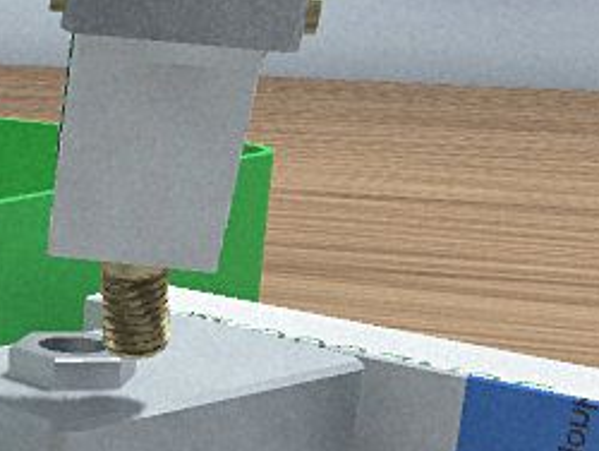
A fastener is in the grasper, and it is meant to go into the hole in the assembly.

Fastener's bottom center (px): (135, 342)
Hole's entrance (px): (73, 344)
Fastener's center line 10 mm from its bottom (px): (134, 284)
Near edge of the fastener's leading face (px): (135, 360)
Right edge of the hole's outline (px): (109, 346)
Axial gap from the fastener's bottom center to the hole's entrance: 4 mm
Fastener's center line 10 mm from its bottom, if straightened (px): (140, 275)
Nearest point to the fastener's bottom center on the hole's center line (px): (75, 320)
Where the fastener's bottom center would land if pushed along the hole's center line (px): (133, 368)
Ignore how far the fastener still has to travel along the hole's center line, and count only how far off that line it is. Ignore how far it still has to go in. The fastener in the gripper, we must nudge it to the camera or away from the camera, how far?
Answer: Away from the camera, 13 mm.
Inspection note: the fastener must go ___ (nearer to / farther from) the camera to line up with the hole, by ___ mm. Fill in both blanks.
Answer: Farther from, 13 mm
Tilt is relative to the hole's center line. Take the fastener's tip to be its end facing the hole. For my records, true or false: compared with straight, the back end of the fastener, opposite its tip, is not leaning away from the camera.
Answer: True
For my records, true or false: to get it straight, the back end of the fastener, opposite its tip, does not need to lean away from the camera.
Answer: False
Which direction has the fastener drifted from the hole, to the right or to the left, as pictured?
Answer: It has drifted to the right.
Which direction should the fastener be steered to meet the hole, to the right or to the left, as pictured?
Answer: It should be steered to the left.
